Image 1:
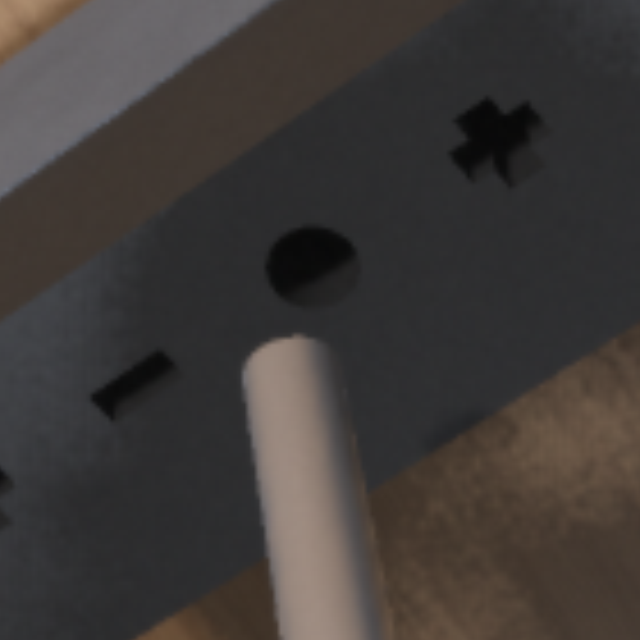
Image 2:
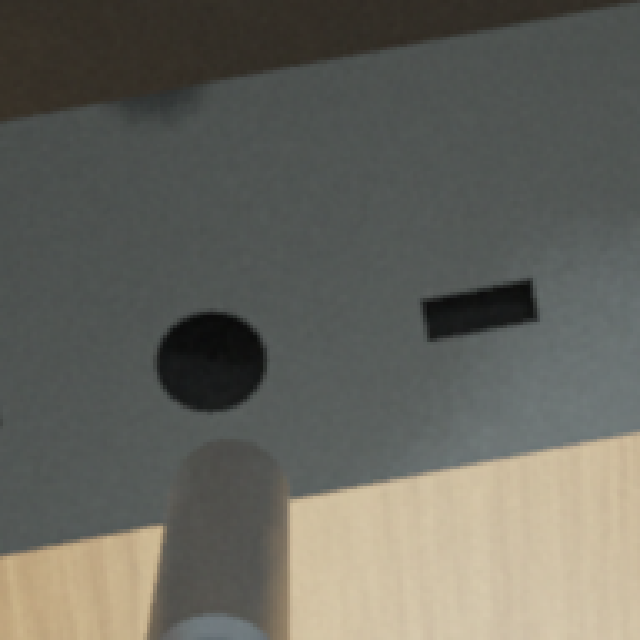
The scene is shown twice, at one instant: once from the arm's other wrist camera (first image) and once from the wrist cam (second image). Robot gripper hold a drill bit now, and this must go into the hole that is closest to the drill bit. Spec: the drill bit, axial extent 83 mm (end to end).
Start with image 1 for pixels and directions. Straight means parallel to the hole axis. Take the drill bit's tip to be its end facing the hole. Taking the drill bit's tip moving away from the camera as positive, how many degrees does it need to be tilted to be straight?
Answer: 12°

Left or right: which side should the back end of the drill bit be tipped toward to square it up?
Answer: Left

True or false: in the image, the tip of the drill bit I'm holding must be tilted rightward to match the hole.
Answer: True

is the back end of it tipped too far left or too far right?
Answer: right

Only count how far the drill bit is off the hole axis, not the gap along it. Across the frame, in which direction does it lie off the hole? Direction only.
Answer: left
